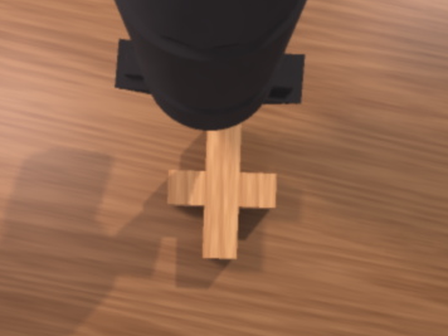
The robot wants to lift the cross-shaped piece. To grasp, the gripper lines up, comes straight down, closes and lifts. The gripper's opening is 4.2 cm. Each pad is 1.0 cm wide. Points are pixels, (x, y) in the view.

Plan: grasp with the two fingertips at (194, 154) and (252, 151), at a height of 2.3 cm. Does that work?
Yes
